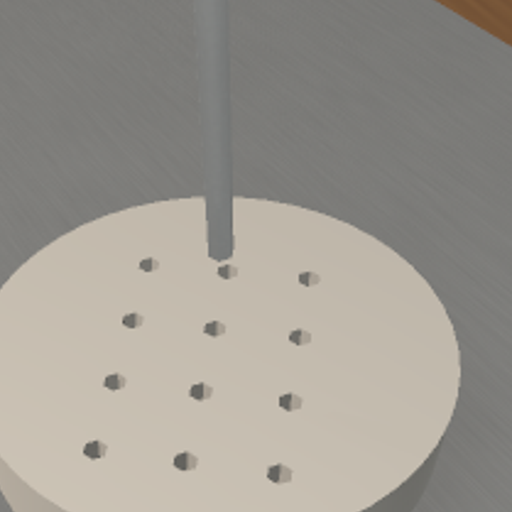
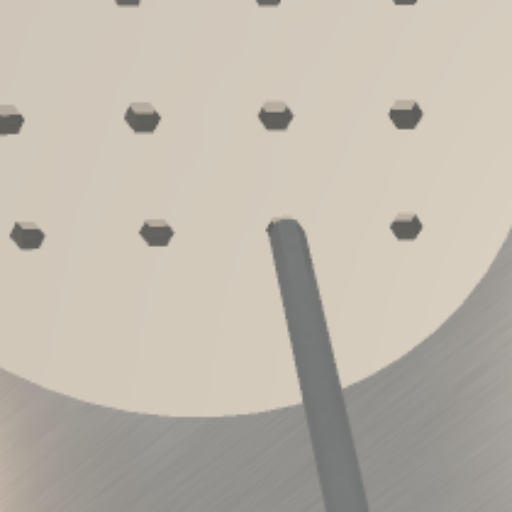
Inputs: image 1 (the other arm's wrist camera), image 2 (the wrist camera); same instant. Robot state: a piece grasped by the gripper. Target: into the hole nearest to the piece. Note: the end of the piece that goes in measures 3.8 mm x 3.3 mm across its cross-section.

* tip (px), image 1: [221, 253]
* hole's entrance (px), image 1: [201, 391]
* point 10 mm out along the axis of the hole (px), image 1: [201, 349]
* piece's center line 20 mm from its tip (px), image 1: [216, 134]
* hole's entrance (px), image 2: [275, 116]
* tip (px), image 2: [286, 232]
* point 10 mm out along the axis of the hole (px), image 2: [279, 159]
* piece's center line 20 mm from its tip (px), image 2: [312, 350]
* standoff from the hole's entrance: 29.5 mm
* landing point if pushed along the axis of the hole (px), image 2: [274, 96]
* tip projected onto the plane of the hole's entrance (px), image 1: [215, 393]
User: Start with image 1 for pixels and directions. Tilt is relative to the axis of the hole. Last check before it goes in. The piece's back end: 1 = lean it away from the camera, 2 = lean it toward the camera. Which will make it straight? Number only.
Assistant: 1
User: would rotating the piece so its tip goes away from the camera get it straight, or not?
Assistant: no
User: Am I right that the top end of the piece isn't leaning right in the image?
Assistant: Yes
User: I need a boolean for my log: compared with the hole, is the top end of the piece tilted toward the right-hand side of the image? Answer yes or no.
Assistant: no
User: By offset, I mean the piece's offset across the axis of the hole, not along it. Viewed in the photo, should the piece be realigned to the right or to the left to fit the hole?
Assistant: Left
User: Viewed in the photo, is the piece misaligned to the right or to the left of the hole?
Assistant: Right
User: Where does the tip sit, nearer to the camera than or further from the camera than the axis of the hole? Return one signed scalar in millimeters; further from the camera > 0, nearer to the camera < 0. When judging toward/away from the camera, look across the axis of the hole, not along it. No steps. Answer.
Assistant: -0.4
